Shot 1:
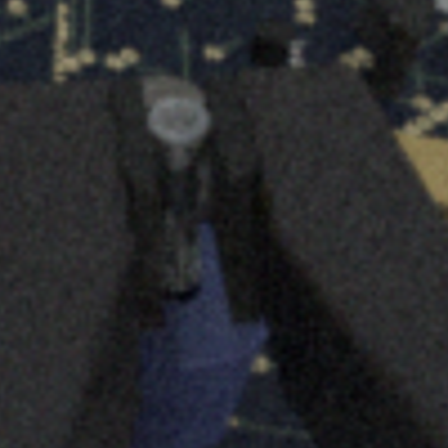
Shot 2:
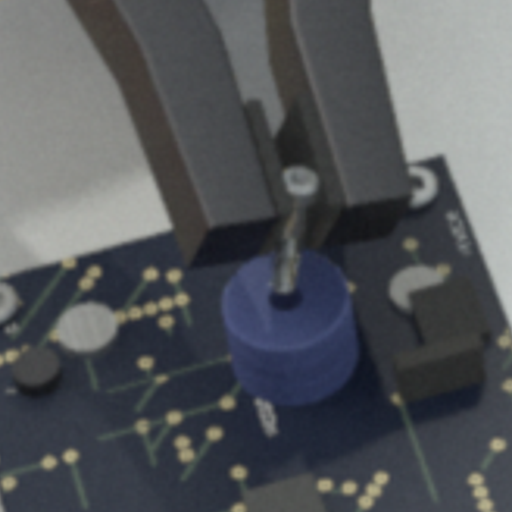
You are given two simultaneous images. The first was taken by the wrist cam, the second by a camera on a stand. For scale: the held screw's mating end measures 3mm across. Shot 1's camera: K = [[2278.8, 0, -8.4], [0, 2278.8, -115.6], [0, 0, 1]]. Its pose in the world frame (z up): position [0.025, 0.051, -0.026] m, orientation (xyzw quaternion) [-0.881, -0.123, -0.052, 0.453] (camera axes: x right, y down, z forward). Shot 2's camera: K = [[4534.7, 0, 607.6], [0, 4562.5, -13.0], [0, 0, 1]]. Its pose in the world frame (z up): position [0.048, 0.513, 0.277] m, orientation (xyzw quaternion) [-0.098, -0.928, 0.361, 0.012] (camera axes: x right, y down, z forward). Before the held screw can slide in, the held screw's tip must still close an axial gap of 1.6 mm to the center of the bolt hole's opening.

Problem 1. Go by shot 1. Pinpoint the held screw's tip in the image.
[180, 275]
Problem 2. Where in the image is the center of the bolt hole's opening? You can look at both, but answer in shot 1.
[174, 282]
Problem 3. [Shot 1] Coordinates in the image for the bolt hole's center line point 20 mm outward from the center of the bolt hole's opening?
[246, 82]
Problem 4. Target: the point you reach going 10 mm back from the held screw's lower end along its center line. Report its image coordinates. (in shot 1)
[179, 184]
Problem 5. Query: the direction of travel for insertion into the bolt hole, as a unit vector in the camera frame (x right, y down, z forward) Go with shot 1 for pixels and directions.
[-0.20, 0.79, 0.58]
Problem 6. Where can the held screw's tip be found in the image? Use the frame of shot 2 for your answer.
[282, 284]
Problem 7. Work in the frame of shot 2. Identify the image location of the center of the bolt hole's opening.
[285, 297]
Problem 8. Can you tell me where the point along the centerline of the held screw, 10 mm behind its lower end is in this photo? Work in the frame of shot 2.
[292, 221]
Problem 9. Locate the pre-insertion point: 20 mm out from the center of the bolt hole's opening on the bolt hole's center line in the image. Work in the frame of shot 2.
[268, 189]
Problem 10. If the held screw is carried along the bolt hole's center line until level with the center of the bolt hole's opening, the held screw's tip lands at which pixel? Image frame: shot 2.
[283, 293]
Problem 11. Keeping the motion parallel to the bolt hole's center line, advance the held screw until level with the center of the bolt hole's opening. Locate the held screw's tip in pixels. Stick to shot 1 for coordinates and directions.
[174, 290]
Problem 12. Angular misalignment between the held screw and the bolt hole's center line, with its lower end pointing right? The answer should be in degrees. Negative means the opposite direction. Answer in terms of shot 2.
-14
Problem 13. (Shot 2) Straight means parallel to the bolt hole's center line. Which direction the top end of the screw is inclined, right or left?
It is inclined to the right.
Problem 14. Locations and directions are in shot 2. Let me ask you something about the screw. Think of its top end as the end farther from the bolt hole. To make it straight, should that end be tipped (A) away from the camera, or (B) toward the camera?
B
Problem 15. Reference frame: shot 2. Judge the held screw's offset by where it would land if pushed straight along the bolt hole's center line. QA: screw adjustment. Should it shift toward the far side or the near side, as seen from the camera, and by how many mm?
Near side, 0.7 mm
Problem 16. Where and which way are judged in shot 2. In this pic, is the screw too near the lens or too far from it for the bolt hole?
Too far
